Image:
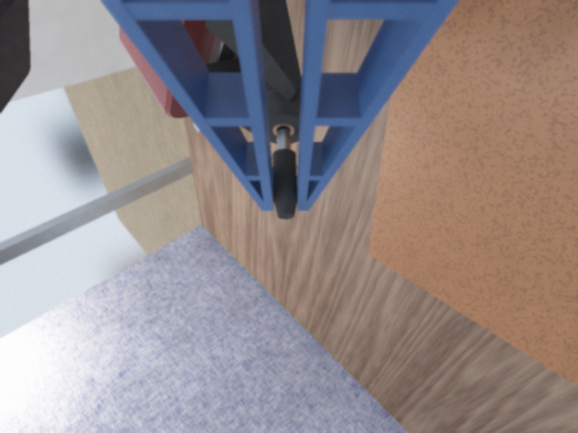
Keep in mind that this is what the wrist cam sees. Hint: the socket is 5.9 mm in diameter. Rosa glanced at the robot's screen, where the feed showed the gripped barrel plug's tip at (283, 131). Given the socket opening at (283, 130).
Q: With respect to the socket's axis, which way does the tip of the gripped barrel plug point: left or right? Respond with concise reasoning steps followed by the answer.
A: Tip at (283, 131)
30 mm back along its center line: (285, 198)
If it were straight, that would be at (283, 195)
The difference has a component of 2.4 px right
At about 2.65 px/mm, that's 2.4 / 2.65 = 0.9 mm
Its rear end leans asin(0.9 / 30) = 2° that way, so its tip points left
So: left

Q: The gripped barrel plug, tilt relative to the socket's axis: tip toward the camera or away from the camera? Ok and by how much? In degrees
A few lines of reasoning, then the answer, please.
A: If it were straight, the gripped barrel plug would be seen about 51° from end-on
It's seen about 56° from end-on
Its rear end leans 56 - 51 = 5° away from the camera, so its tip points toward the camera
So: toward, 5°
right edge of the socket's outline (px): (290, 130)

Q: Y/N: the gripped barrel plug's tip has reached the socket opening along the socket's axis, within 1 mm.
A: yes
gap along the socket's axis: 0.3 mm
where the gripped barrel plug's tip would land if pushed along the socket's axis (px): (283, 130)
